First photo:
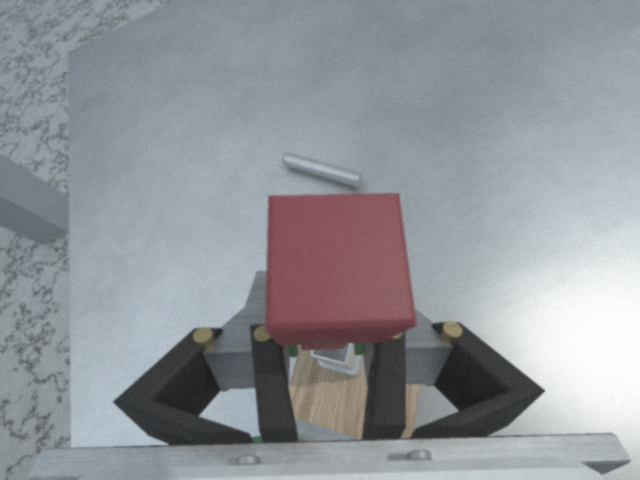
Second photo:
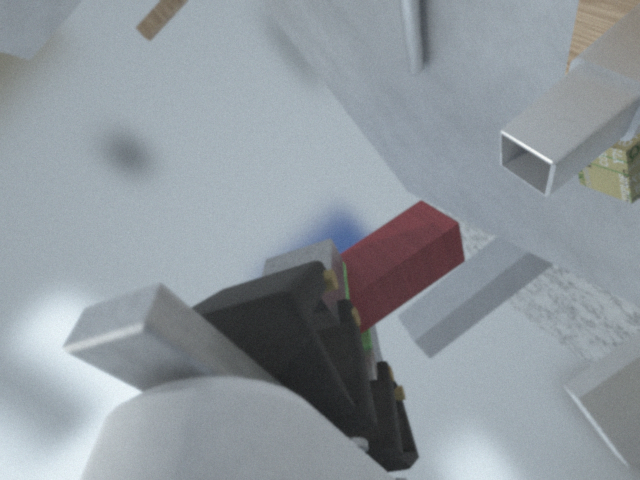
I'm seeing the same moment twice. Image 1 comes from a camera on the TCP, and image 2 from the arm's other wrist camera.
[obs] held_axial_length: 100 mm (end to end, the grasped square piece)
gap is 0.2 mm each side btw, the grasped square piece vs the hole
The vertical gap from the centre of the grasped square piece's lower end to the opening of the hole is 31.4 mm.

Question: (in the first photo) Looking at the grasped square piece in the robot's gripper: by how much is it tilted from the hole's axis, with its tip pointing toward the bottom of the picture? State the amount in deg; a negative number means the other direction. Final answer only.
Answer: -5
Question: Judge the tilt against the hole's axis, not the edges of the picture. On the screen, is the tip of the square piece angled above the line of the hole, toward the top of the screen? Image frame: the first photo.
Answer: Yes
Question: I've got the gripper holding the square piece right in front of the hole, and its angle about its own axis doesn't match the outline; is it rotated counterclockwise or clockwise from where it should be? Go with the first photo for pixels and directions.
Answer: It's rotated 17° counterclockwise from where it should be.
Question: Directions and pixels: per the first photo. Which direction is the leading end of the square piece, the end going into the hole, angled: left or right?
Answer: left
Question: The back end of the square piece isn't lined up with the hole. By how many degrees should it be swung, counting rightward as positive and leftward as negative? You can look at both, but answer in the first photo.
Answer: -14°
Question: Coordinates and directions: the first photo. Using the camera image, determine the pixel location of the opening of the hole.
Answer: [332, 341]
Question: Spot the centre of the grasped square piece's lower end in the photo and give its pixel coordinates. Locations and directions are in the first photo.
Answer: [321, 329]
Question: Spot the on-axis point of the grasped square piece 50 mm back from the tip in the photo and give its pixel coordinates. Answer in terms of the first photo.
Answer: [325, 308]
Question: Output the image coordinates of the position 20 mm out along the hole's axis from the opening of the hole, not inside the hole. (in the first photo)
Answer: [324, 334]
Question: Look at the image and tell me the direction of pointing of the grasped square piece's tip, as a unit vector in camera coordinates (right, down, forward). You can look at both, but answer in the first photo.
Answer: [-0.02, 0.36, 0.93]
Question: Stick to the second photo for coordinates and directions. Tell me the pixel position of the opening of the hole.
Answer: [523, 165]
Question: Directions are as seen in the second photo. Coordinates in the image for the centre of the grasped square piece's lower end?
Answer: [444, 229]
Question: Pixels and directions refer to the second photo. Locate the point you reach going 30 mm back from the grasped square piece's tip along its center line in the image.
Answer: [369, 280]
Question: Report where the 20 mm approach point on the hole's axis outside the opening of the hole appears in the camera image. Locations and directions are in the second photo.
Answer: [472, 207]
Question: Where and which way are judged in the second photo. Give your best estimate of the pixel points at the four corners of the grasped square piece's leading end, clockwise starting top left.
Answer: [423, 200], [459, 222], [465, 258], [431, 234]
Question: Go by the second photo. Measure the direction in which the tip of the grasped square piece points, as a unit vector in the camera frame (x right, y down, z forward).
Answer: [0.83, -0.55, 0.09]
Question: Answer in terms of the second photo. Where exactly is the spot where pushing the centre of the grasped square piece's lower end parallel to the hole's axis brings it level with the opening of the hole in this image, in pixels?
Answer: [523, 163]
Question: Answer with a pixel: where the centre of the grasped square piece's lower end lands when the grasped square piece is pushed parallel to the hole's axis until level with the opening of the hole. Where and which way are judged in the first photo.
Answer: [334, 341]
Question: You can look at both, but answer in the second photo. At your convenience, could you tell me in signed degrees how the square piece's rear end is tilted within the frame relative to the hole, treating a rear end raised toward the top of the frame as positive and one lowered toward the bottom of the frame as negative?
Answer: +5°
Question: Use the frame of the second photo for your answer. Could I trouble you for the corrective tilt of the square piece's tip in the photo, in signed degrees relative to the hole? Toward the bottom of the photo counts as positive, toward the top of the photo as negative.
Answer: -5°
